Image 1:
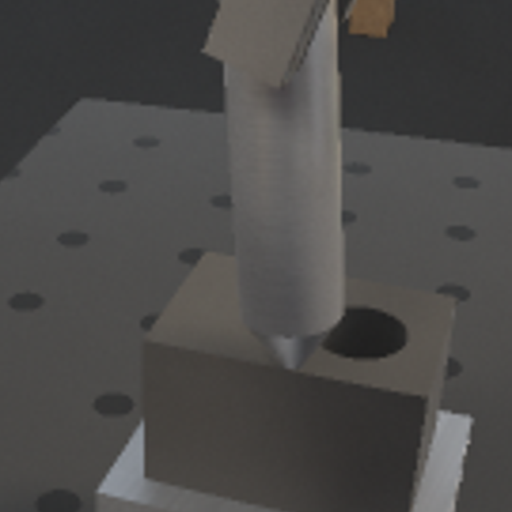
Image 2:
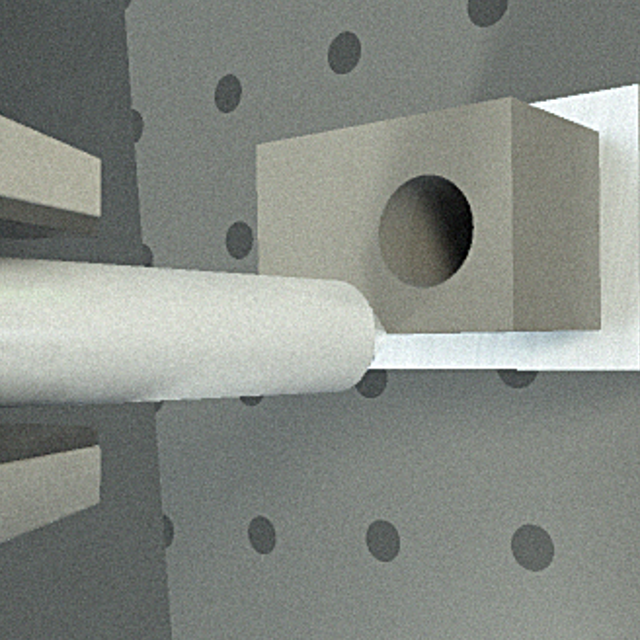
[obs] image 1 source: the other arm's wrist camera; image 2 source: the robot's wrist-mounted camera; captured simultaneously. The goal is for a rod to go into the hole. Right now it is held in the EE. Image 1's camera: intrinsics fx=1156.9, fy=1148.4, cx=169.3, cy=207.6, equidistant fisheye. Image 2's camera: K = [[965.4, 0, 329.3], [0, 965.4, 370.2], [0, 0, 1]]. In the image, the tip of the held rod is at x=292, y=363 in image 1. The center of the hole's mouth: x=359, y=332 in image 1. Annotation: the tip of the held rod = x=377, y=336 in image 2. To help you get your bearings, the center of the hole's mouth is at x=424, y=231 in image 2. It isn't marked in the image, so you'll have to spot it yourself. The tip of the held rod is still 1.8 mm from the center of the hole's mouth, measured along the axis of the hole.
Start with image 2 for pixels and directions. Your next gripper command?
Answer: Tilt the rod's rear end 5.7 degrees to the near side, pivoting on its leading end. Shift the rod 17.7 mm toward the top of the picture and 6.7 mm to the near side. Then push it straight in.
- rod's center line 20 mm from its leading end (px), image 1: x=289, y=262
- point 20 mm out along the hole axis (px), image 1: x=369, y=238
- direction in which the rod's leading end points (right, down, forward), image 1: [0.08, 0.91, 0.41]
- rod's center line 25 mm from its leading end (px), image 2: x=267, y=335
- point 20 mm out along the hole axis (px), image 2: x=350, y=220
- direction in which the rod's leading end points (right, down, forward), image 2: [0.69, -0.02, 0.72]
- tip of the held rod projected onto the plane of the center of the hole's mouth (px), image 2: x=384, y=336
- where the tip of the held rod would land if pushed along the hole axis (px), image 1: x=292, y=372
